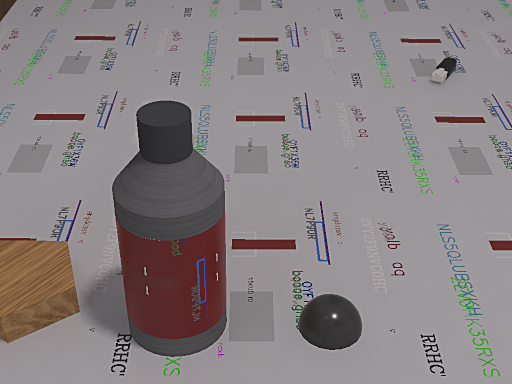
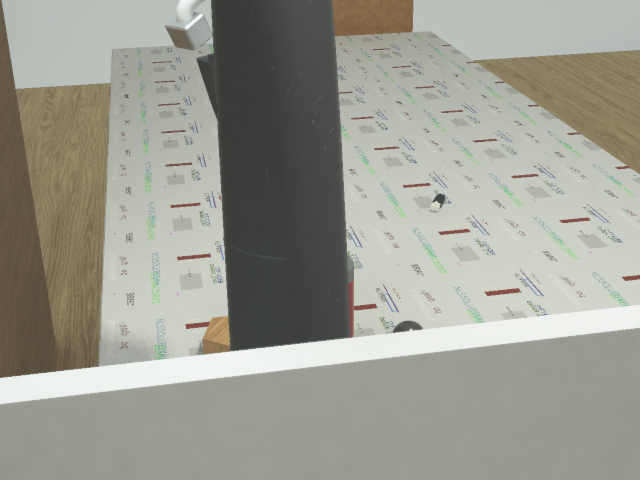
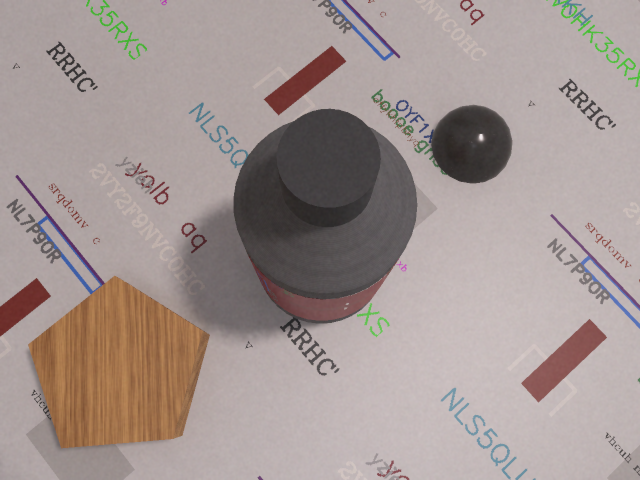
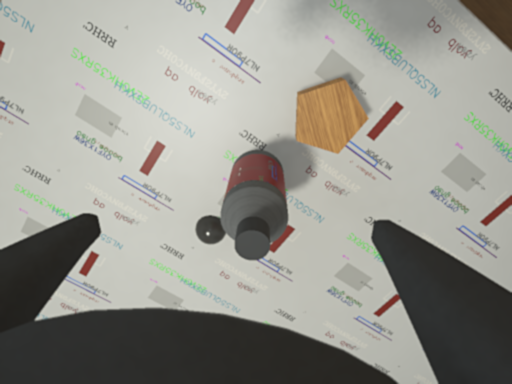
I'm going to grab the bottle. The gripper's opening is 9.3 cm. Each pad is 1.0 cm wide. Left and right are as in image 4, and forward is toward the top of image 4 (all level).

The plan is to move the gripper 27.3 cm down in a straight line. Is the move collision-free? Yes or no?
No
